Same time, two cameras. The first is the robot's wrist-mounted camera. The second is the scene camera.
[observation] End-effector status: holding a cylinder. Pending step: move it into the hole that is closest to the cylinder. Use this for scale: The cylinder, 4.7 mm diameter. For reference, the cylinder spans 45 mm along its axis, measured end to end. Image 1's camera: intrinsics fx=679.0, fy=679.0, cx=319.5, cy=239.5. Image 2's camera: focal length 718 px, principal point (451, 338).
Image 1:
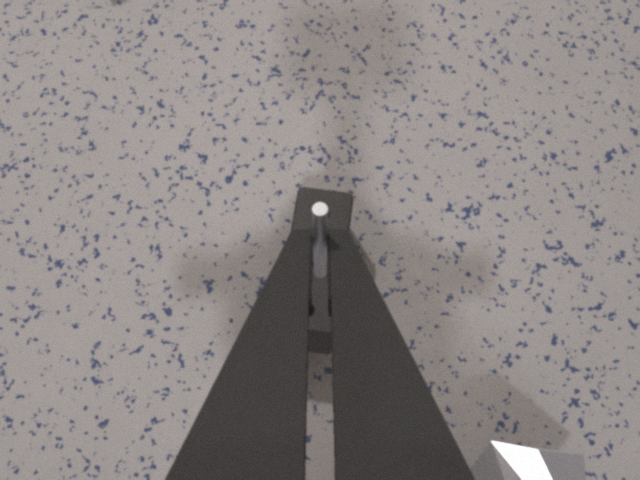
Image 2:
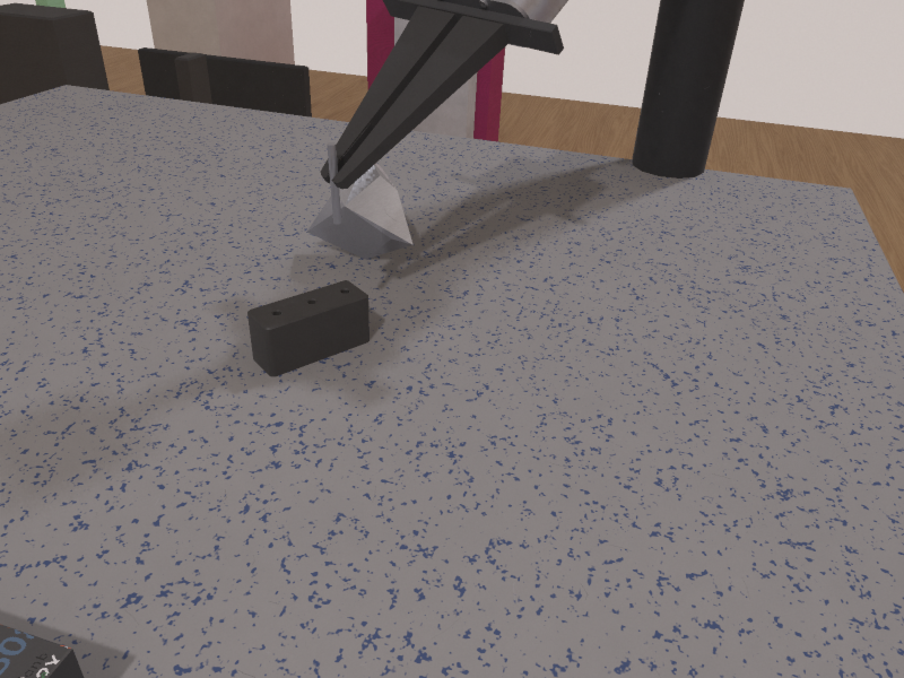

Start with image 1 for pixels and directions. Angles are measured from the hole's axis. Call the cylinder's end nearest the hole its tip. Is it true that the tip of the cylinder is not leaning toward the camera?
No
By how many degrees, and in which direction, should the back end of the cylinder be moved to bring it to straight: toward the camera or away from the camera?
3°, toward the camera
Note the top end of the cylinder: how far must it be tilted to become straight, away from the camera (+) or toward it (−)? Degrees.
-3°
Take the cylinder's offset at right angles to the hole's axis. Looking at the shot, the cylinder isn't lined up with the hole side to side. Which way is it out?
Right
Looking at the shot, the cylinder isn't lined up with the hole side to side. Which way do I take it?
Left
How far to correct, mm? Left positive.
4.2 mm
